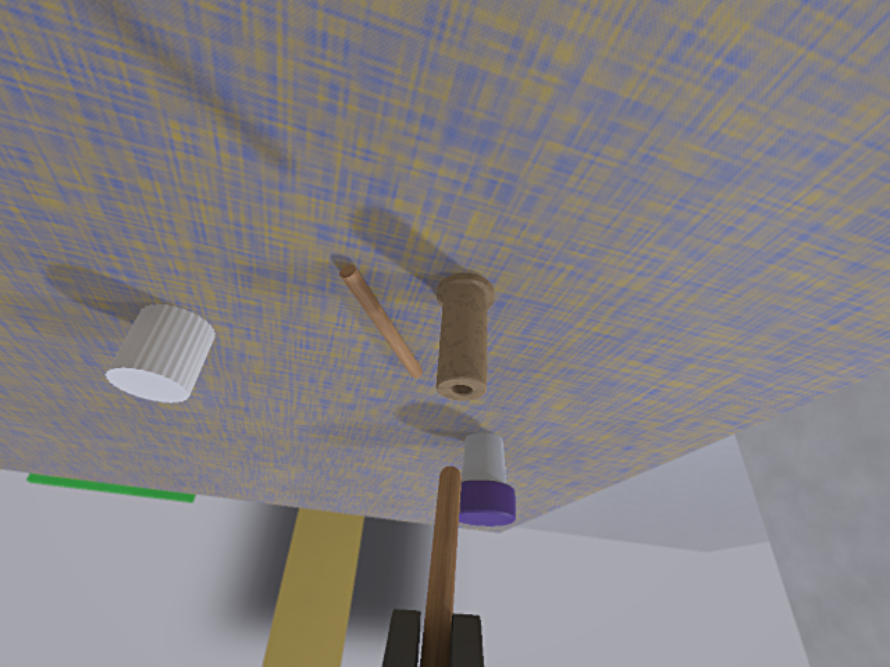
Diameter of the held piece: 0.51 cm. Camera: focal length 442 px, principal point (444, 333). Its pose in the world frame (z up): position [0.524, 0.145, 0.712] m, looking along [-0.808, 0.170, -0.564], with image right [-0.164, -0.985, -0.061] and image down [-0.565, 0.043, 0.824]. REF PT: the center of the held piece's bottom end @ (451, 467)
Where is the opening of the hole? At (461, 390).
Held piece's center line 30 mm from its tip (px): (439, 610)
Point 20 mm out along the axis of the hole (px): (457, 466)
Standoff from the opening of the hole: 20.5 mm
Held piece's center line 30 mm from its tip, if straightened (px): (443, 619)
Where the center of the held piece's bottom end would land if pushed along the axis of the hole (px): (455, 389)
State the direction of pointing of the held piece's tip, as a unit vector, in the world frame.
[-0.27, 0.02, -0.96]
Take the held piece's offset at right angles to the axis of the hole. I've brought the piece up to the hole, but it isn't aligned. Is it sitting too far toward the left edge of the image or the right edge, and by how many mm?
The left edge, 1.6 mm
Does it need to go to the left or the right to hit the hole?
right
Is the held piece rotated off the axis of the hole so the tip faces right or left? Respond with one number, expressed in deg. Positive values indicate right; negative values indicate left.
+1
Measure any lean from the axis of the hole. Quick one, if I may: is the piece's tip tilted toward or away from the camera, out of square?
Away
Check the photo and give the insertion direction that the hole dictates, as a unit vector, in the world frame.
[0.00, 0.00, -1.00]
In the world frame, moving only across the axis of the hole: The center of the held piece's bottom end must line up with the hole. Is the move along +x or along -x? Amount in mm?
-x, 0.4 mm
